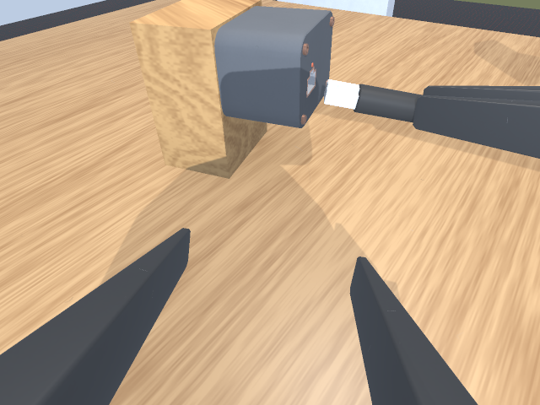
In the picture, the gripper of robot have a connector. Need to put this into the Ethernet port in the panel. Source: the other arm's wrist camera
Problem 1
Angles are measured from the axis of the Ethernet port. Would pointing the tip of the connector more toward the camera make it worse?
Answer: Yes
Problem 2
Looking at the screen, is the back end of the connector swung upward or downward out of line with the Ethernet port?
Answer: downward
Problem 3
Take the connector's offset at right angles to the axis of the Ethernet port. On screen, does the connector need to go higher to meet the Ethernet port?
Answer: Yes
